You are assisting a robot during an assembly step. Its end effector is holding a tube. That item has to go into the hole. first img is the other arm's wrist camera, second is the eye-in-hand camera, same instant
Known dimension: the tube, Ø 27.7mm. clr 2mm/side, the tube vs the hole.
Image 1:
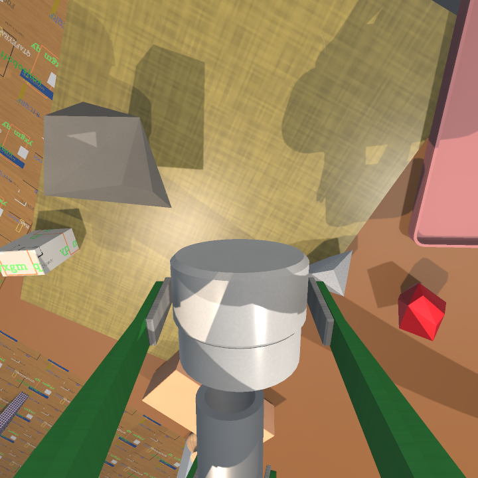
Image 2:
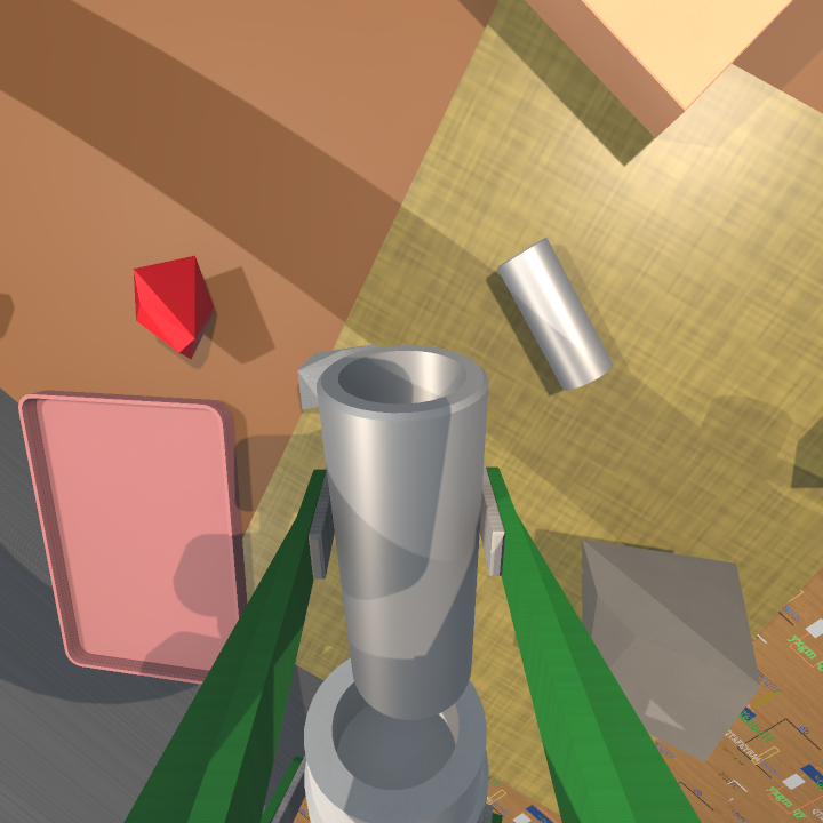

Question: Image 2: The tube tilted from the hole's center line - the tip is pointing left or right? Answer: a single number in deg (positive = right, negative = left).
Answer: 1

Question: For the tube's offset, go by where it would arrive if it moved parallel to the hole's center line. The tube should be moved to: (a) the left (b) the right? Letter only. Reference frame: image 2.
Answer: a

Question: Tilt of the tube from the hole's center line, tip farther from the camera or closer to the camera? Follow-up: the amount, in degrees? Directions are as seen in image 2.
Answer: 3° farther

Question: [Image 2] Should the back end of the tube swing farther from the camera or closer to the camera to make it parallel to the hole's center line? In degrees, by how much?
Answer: 3° farther
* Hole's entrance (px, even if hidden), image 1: [239, 349]
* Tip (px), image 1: [230, 394]
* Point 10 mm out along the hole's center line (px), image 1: [239, 372]
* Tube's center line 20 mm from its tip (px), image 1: [230, 437]
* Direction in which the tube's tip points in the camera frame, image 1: [0.00, -0.98, -0.17]
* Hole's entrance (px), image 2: [395, 720]
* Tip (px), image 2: [411, 660]
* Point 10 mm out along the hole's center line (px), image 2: [394, 694]
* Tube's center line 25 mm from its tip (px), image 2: [409, 583]
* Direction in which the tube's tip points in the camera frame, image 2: [0.02, 0.87, 0.49]
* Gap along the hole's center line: 21.6 mm
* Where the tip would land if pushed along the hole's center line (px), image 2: [412, 718]
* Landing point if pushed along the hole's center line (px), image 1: [229, 347]
